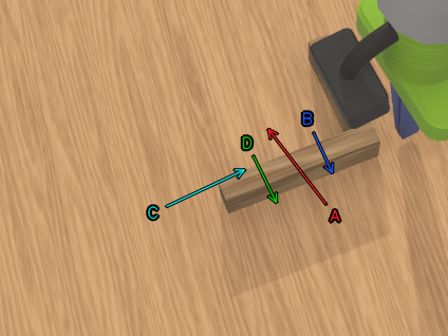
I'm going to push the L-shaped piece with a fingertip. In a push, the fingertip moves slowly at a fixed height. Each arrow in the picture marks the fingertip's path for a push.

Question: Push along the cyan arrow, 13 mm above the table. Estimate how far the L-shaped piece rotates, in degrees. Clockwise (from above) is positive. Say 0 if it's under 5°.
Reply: 0
